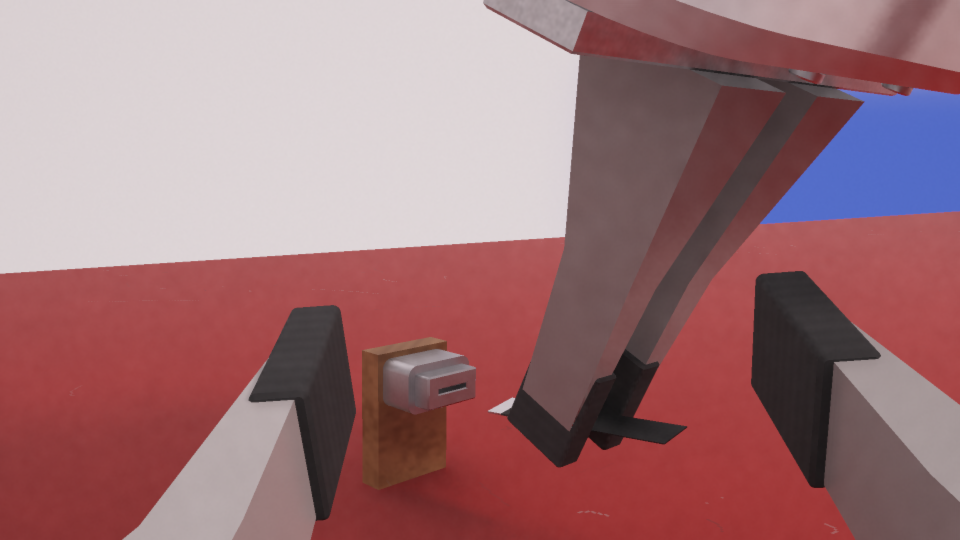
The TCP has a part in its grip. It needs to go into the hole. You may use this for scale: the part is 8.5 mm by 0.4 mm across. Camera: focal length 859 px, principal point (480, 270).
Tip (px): (500, 405)
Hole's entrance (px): (453, 388)
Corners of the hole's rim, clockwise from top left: (439, 389), (466, 383), (466, 387), (439, 394)
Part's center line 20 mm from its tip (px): (570, 417)
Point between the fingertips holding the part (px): (563, 432)
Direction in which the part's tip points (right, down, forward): [-0.72, -0.02, 0.70]
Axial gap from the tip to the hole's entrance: 20 mm
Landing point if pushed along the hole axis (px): (441, 386)
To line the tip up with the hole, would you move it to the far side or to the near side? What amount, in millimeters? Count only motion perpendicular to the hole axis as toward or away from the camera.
4 mm to the far side
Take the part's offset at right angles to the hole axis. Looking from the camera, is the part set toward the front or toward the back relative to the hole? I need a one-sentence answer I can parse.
It is set toward the front.
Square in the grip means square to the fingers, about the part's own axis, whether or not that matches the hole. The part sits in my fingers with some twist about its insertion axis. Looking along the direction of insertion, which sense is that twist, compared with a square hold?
Counterclockwise
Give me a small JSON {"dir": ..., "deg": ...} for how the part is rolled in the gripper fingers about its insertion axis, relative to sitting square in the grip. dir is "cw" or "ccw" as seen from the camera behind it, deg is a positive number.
{"dir": "ccw", "deg": 9}
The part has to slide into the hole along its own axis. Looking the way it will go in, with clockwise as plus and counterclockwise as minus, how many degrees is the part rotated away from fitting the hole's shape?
-9°
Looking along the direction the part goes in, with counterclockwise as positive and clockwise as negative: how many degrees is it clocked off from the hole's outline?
9°
